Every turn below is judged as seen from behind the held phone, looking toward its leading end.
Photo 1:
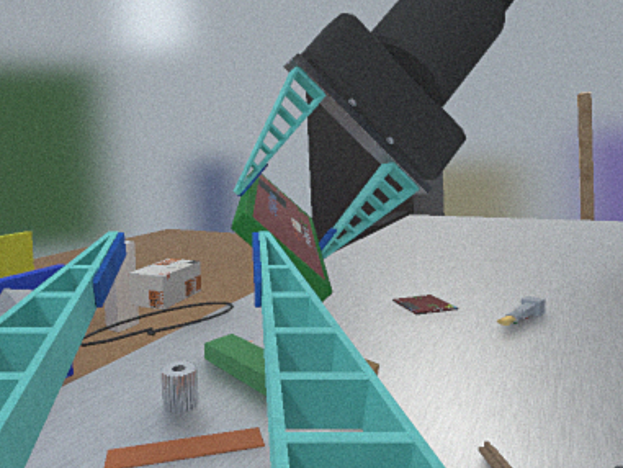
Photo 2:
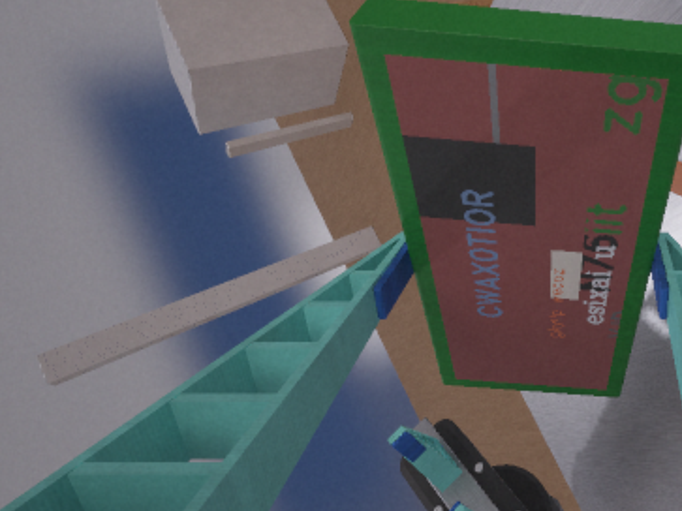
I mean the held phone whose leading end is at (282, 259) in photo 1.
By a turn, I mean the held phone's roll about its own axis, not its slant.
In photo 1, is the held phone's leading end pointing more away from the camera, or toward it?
Toward
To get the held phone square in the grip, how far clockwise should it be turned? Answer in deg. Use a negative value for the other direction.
-2
